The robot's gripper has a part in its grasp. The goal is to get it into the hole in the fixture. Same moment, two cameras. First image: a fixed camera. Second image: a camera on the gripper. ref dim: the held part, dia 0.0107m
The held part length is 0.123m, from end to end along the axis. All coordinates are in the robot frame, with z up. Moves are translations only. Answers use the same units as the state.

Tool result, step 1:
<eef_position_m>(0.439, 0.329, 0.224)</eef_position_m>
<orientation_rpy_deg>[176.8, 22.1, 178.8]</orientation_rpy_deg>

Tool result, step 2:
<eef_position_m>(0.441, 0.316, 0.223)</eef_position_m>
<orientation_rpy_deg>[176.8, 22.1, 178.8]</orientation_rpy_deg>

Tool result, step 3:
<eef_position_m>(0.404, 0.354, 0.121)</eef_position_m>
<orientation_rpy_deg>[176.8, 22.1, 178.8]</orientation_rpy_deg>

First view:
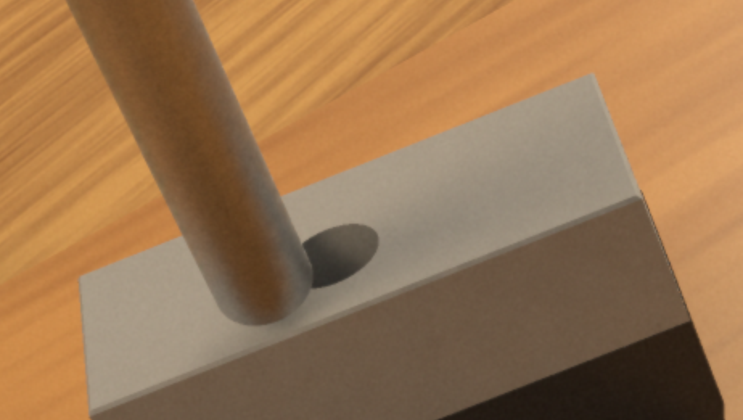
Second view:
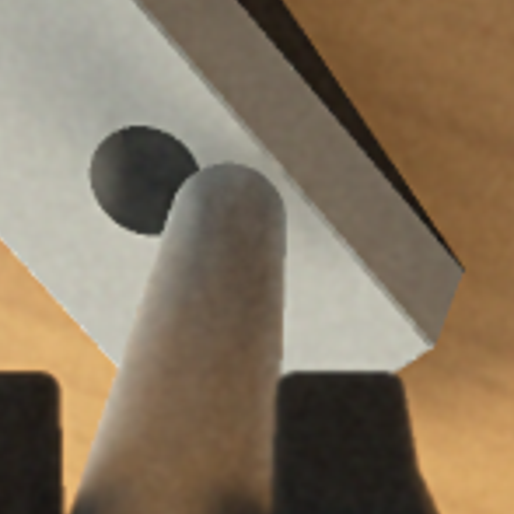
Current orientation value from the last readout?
[176.8, 22.1, 178.8]
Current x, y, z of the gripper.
(0.404, 0.354, 0.121)
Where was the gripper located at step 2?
(0.441, 0.316, 0.223)
